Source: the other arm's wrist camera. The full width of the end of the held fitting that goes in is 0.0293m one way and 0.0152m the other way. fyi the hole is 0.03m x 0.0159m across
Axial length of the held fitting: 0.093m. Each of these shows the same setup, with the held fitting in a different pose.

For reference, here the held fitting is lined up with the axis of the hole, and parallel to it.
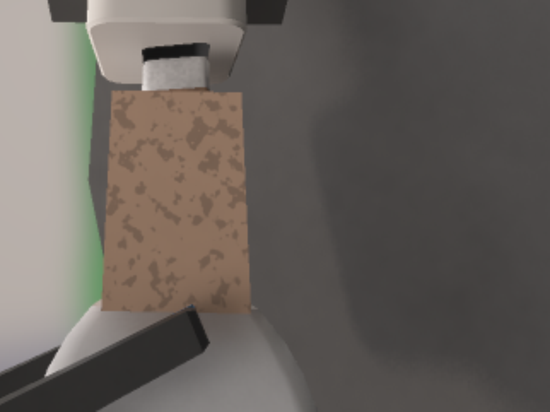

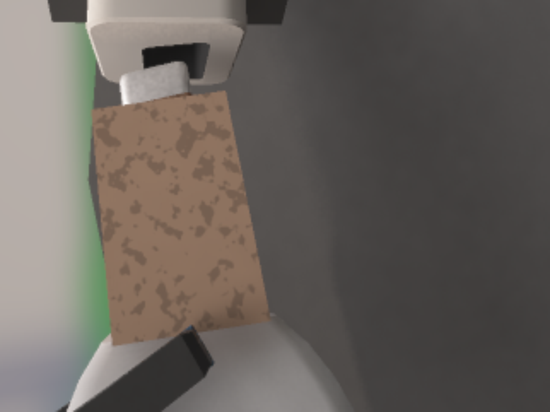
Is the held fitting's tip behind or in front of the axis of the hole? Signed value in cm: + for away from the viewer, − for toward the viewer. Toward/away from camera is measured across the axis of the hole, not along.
-0.42
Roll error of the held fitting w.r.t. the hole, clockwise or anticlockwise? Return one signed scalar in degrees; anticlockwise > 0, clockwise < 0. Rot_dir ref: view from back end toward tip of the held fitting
0
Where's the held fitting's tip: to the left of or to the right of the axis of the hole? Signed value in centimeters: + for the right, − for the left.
-0.51

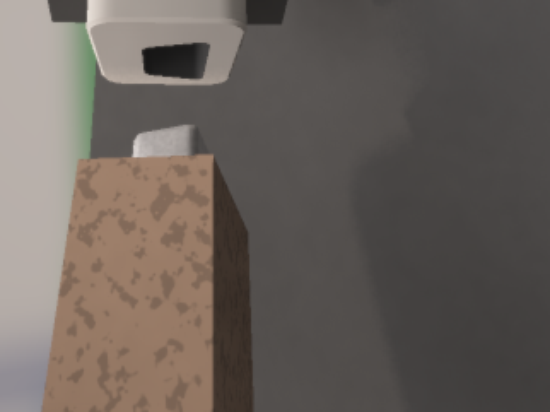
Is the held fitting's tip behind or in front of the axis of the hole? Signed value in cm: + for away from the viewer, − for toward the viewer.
-0.27
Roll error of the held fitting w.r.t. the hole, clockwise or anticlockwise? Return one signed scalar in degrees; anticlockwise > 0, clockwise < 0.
14
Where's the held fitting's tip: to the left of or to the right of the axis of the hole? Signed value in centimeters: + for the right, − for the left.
0.06

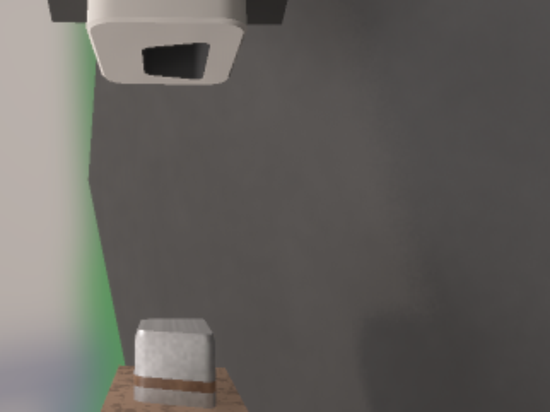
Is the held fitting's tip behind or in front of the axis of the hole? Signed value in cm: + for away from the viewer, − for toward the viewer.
0.01
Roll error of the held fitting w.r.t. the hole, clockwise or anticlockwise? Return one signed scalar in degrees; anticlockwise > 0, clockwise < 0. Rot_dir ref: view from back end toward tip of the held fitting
0
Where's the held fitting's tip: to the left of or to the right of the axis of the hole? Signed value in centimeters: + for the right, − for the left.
0.00

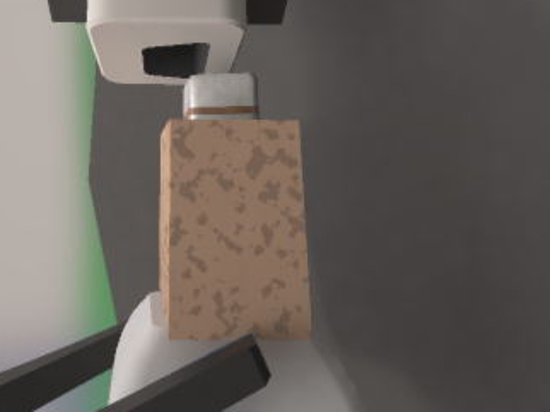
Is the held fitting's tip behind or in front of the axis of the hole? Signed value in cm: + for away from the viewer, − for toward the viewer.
0.10
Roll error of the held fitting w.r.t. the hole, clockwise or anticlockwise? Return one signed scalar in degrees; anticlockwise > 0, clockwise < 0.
-2
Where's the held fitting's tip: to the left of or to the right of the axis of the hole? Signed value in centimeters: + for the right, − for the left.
1.04

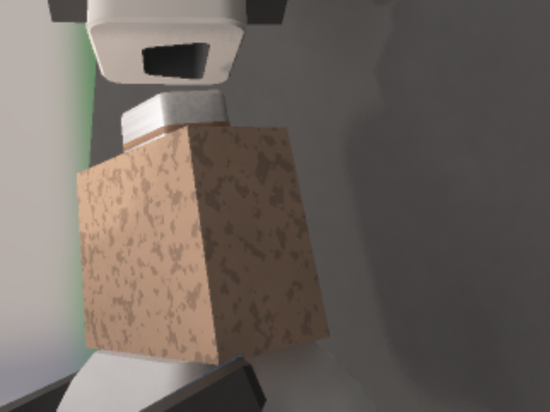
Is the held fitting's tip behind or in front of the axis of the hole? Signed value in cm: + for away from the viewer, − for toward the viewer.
0.00
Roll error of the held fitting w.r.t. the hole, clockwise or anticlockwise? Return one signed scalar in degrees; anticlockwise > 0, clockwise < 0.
-32
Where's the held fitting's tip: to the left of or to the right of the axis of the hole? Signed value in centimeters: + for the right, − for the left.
-0.21

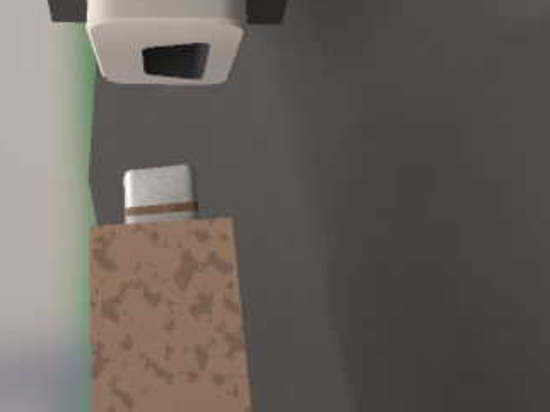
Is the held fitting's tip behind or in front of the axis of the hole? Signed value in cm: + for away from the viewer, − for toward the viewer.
-0.08
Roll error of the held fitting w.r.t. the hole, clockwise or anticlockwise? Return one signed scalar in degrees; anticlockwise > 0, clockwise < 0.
1
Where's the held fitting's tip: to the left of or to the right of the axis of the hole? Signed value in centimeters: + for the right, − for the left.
-0.33

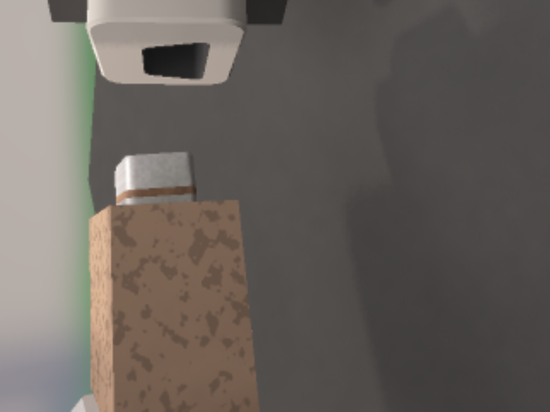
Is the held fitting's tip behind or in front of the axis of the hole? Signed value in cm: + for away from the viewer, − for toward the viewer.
0.66
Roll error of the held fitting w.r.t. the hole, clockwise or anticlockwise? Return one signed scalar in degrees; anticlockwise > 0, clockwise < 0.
-11
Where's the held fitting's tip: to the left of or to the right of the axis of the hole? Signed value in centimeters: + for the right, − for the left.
-0.57
